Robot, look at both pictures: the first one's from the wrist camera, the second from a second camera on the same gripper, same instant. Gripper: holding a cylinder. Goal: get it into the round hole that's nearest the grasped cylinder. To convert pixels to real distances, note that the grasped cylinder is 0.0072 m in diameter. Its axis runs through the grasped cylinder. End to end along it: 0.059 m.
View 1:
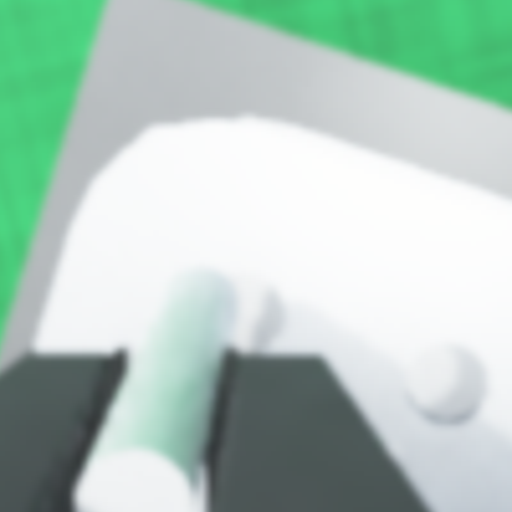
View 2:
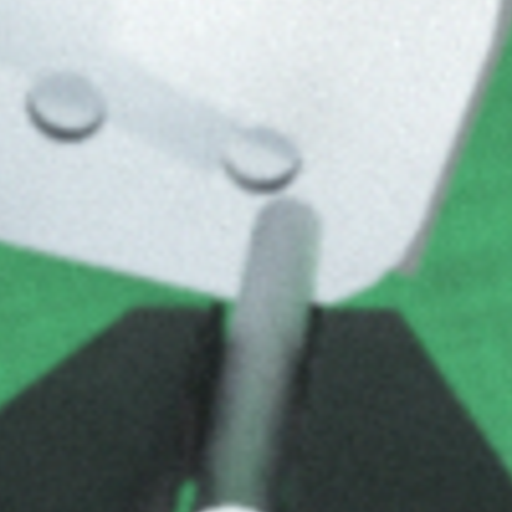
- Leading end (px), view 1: (201, 303)
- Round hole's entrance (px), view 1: (244, 313)
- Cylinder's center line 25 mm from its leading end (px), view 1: (178, 371)
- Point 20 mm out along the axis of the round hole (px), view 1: (219, 337)
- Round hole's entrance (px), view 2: (262, 161)
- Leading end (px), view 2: (288, 229)
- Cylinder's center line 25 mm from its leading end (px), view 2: (269, 340)
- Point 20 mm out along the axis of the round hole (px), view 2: (259, 257)
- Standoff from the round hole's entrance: 1.1 cm
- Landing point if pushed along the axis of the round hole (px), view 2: (288, 177)
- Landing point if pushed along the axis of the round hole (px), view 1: (216, 292)

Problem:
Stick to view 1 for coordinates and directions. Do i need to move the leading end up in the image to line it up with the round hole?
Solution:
No

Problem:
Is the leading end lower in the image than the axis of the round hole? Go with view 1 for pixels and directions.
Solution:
No

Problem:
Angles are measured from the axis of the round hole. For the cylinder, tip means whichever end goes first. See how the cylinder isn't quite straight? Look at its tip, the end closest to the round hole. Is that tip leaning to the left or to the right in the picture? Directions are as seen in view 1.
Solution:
Left

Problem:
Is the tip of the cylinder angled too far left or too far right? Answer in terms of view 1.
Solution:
Too far left

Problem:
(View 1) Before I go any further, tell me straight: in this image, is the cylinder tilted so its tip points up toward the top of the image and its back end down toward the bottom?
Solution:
Yes

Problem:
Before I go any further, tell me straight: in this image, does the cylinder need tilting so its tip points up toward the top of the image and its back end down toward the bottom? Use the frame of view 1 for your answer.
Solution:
No

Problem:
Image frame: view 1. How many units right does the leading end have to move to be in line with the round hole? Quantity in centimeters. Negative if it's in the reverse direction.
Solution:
0.3

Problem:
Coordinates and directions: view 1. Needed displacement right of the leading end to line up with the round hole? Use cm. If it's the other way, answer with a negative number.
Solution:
0.3
